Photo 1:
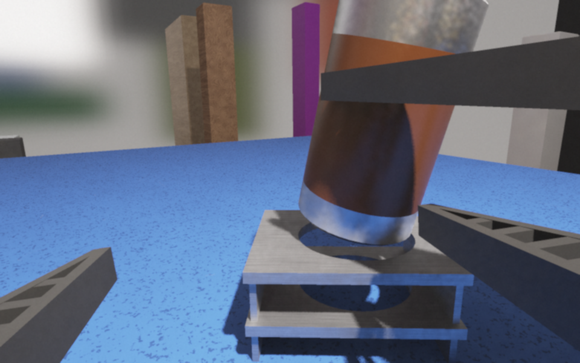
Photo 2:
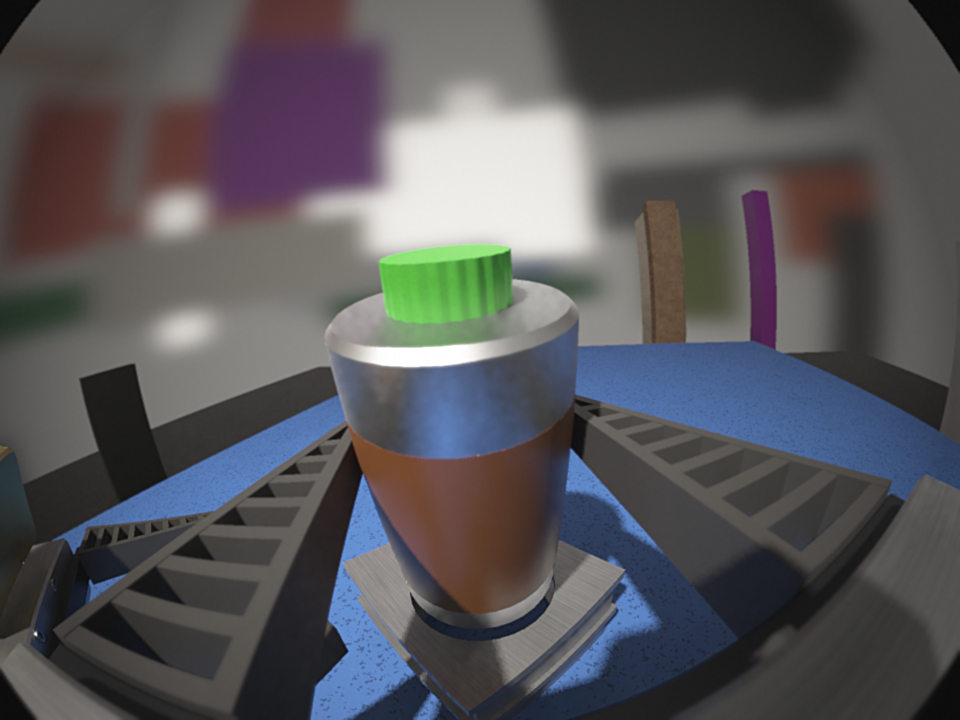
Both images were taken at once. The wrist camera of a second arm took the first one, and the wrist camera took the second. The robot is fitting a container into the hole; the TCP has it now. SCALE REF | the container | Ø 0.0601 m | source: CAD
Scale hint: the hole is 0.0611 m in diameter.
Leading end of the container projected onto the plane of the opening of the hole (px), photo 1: x=352, y=234
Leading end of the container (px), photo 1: x=353, y=216
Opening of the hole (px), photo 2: x=482, y=583
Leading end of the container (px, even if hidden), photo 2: x=479, y=565
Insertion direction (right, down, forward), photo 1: [0.01, 0.97, 0.23]
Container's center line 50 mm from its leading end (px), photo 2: x=469, y=481
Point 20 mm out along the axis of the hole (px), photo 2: x=477, y=550

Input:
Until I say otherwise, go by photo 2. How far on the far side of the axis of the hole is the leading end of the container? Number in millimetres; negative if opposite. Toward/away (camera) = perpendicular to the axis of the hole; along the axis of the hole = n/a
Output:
1.5

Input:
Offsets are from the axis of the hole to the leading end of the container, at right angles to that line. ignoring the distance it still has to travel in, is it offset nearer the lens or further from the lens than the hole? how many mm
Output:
further from the lens, 1.5 mm
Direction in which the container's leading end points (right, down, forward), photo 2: [0.07, 0.91, 0.42]
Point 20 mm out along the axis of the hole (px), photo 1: x=356, y=199
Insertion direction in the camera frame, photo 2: [0.09, 0.98, 0.19]

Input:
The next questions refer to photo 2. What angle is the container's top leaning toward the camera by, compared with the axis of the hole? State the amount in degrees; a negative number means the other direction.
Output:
14

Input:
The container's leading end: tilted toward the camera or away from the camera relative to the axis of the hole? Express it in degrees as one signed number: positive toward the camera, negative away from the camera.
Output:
-14
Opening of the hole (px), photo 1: x=355, y=235
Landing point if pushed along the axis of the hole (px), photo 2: x=481, y=581
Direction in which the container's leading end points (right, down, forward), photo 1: [-0.17, 0.92, 0.36]
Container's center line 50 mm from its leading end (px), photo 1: x=377, y=124

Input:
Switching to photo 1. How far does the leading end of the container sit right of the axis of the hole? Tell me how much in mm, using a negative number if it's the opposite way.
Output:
-1.4

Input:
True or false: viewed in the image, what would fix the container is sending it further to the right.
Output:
True
